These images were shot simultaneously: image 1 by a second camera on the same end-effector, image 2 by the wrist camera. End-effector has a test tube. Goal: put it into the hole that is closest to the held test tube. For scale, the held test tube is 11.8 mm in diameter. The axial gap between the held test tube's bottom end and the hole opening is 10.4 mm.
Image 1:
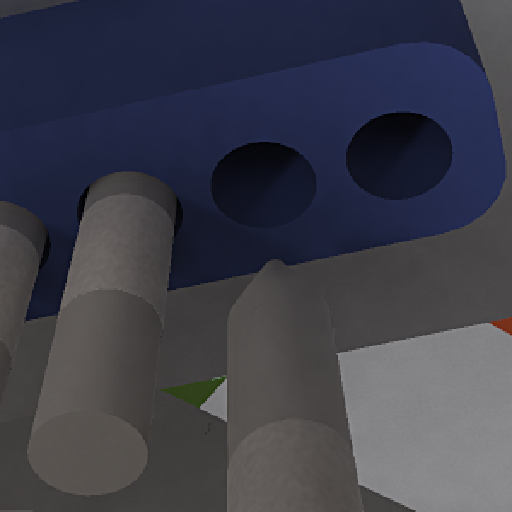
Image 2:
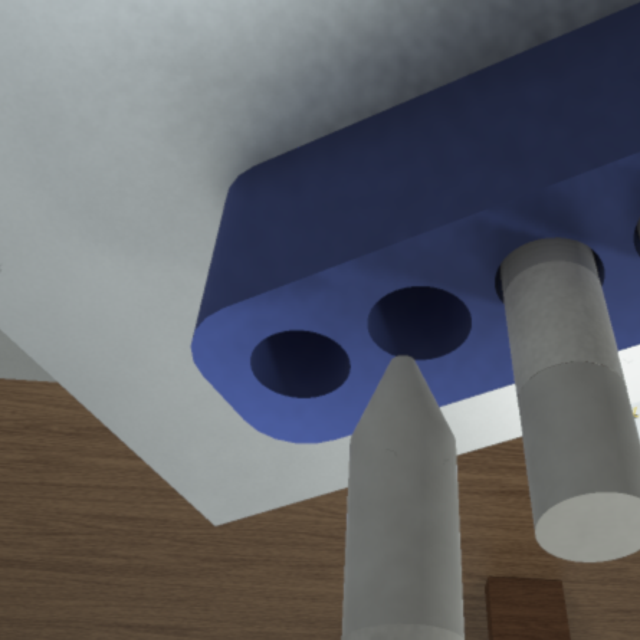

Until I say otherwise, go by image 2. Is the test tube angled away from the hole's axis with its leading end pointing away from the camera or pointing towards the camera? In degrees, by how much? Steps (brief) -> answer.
If it were straight, the test tube would be seen about 47° from end-on
It's seen about 57° from end-on
Its rear end leans 57 - 47 = 10° away from the camera, so its leading end points towards the camera
Final answer: 10° towards
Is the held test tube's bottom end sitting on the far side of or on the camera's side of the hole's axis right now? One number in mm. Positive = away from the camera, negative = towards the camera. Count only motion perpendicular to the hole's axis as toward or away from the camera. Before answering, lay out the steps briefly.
Image 2: leading end at (402, 362), hole at (419, 324)
Image 1: leading end at (274, 270), hole at (263, 185)
Let g be the gap along the axis, d the offset away from image 2's camera, and s the offset to the right in image 2
s ≈ -2.2 mm
In image 2 it looks 4.4 mm out along the axis: 0.71 g + 0.71 d + 0.01 s = 4.4
In image 1 it looks 9.9 mm out along the axis: 0.62 g - 0.77 d - 0.14 s = 9.9
Solving: g = 10.4 mm, d = -4.1 mm
Final answer: -4.1
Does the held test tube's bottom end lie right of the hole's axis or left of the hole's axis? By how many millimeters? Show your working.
Leading end at (402, 362), hole at (419, 324)
Gap along the axis ≈ 10.4 mm
Pushed straight in, it lands at (402, 302)
Its miss has a component of 16.7 px left
Scale that way ≈ 7.77 px/mm
Offset = 16.7 / 7.77 = 2.1 mm
Final answer: 2.1 mm left
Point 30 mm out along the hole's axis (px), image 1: (263, 375)
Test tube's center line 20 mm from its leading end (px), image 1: (284, 384)
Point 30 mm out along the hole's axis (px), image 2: (425, 527)
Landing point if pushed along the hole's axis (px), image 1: (274, 212)
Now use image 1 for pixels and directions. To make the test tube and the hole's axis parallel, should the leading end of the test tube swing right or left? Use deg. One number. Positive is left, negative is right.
-2
